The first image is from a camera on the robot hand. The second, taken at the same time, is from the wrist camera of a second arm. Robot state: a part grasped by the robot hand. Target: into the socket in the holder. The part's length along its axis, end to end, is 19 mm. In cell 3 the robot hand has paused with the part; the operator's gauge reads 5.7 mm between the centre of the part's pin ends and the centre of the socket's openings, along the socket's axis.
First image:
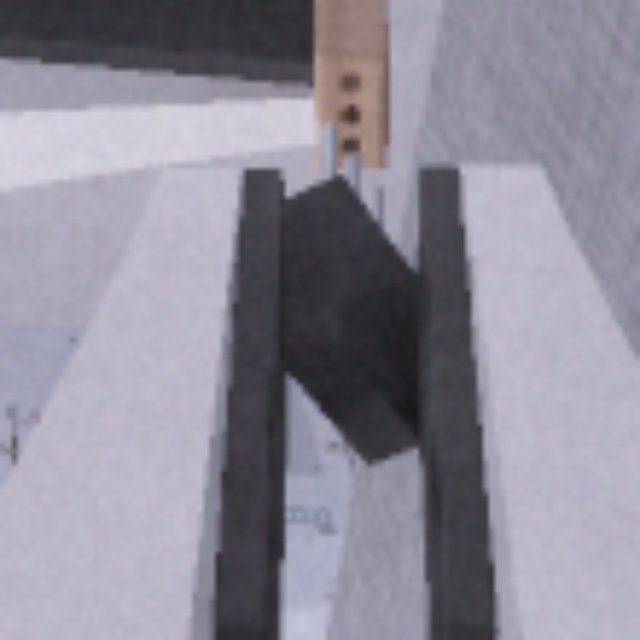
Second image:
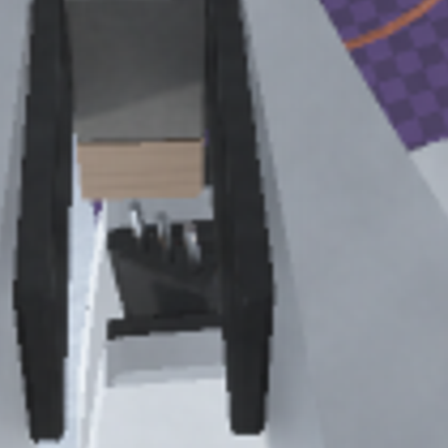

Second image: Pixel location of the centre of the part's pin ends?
(161,216)
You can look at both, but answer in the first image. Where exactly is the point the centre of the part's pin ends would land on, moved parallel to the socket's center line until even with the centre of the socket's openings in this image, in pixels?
(352,95)
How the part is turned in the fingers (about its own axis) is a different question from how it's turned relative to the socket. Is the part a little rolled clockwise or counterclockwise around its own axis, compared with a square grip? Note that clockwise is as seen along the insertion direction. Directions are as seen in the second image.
counterclockwise
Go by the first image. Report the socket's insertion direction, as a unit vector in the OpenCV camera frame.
[0.00, -0.69, 0.72]
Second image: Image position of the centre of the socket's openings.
(140,177)
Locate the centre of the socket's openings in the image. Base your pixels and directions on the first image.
(352,116)
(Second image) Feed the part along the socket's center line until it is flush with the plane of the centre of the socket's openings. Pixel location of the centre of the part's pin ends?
(161,177)
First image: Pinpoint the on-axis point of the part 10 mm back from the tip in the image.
(353,278)
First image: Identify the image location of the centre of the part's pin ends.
(352,161)
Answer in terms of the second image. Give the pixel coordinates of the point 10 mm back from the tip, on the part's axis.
(173,279)
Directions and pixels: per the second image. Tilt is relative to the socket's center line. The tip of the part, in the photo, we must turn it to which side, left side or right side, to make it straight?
right
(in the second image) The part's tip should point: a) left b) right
b
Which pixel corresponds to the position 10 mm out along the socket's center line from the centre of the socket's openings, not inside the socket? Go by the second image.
(142,245)
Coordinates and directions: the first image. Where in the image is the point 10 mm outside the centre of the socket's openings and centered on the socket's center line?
(353,236)
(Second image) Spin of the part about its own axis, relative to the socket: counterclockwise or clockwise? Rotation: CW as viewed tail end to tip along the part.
counterclockwise
